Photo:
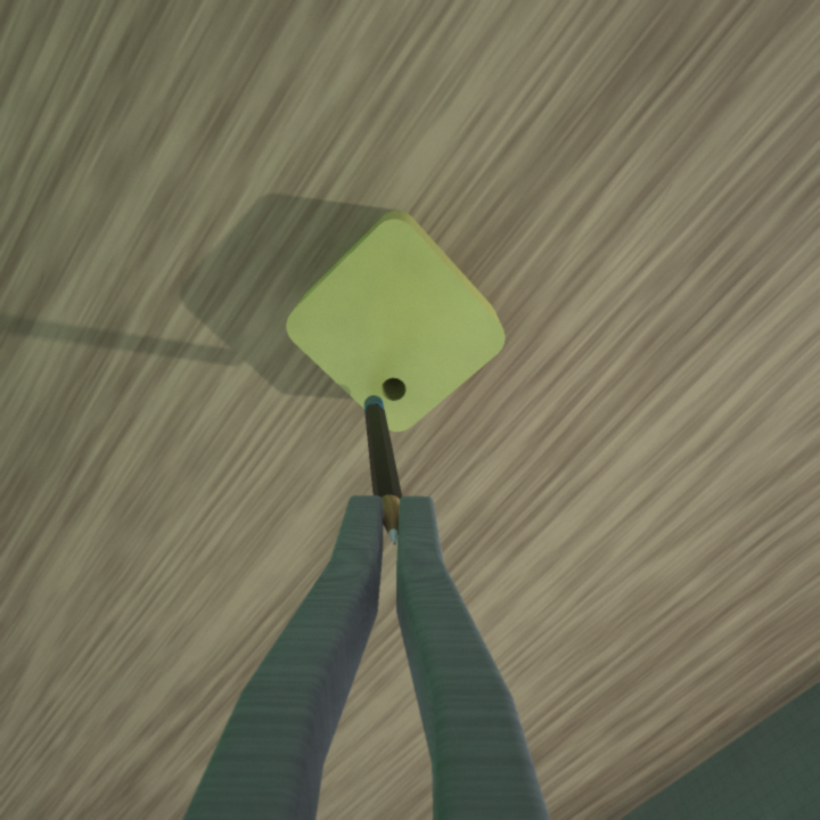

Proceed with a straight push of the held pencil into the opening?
No. Swing the held pencil's rear end 6° left and 7° to the far side, pivoting on its leading end. Shift the held pencil 8.7 mm right and 4.8 mm to the near side. Then push it straight in.
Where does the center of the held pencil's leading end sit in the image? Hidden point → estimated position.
(373, 403)
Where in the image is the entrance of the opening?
(393, 389)
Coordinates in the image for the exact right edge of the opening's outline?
(405, 390)
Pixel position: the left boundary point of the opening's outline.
(381, 387)
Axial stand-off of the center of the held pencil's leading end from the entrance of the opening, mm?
9.8 mm
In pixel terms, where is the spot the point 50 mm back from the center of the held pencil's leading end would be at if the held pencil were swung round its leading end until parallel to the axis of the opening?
(365, 453)
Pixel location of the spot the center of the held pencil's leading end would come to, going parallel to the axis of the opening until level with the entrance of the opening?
(374, 396)
